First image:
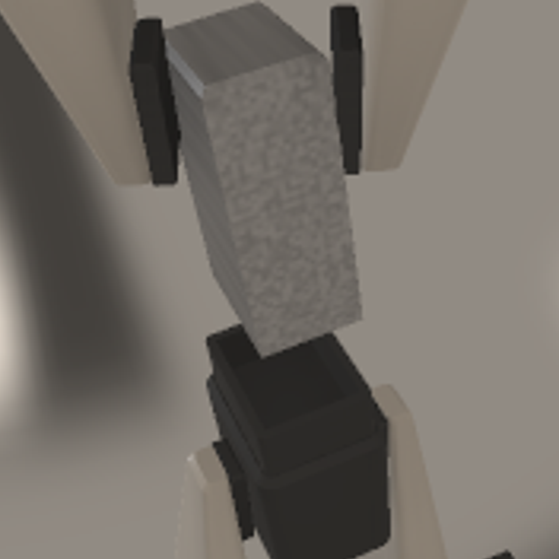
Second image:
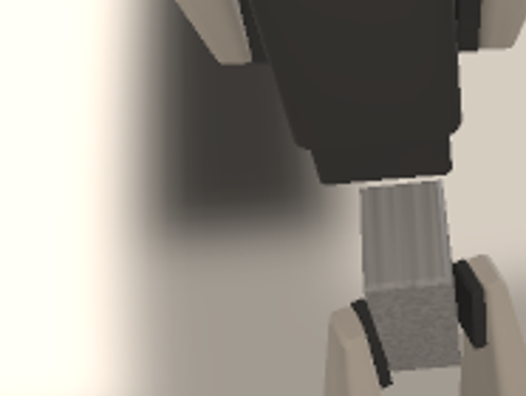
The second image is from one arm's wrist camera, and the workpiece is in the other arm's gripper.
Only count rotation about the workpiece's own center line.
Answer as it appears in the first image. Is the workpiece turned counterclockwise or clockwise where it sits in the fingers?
counterclockwise

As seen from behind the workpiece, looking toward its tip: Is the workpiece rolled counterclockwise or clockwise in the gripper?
counterclockwise

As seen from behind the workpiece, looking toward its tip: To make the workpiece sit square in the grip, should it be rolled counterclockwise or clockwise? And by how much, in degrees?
clockwise, 20.6°

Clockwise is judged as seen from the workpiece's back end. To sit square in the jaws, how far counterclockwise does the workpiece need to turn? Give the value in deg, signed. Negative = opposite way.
-20.6
